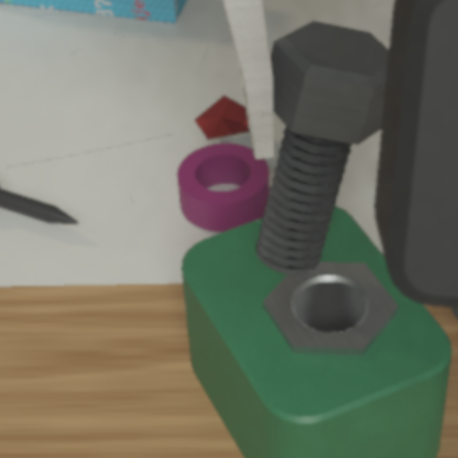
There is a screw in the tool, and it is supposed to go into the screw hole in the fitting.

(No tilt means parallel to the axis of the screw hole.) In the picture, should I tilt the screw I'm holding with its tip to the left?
No

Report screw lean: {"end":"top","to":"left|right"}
{"end":"top","to":"right"}

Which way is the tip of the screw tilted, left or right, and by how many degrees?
Left, 13 degrees

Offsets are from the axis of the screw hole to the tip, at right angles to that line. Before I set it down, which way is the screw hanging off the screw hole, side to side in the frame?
Left

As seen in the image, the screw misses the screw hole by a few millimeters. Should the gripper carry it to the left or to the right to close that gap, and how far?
To the right, 10 mm

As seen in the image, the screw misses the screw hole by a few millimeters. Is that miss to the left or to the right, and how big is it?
To the left, 10 mm

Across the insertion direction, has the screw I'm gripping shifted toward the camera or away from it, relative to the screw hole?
It has shifted away from the camera.

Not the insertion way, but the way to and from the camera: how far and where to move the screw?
8 mm closer to the camera

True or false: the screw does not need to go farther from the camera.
True

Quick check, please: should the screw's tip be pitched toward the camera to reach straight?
No

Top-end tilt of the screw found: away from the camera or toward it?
The top end is tilted 10° away from the camera.

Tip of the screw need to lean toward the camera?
No
